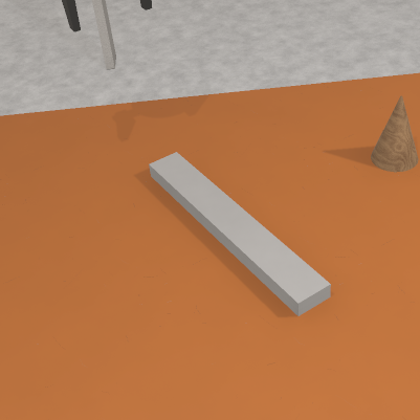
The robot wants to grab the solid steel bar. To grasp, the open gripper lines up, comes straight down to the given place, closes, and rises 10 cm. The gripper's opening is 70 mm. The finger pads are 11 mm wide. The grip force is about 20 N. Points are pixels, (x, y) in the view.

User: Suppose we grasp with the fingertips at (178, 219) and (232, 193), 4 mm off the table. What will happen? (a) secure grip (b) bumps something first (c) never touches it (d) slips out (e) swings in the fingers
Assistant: e
